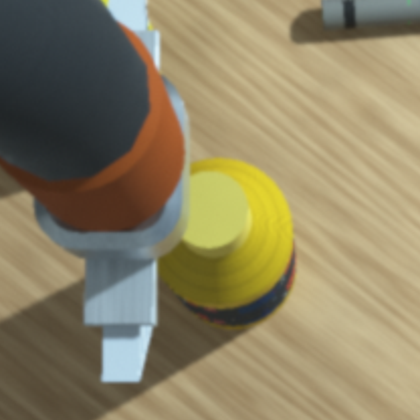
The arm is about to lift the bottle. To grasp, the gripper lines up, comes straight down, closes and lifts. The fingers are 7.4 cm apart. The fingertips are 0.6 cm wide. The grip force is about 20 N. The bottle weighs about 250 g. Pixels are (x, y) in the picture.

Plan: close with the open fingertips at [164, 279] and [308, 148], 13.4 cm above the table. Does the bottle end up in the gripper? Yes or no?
Yes
